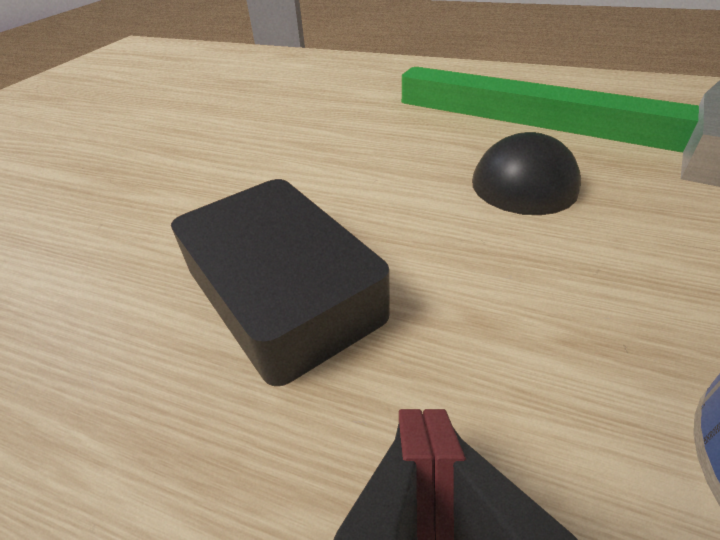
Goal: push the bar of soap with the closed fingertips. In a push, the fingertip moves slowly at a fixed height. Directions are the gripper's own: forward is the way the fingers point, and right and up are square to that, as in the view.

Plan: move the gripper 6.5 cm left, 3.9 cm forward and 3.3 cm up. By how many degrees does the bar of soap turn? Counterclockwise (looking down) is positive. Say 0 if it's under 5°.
-29

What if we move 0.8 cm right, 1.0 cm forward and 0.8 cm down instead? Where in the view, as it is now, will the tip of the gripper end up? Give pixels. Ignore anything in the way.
[448, 462]

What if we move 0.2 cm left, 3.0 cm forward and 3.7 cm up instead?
[406, 299]
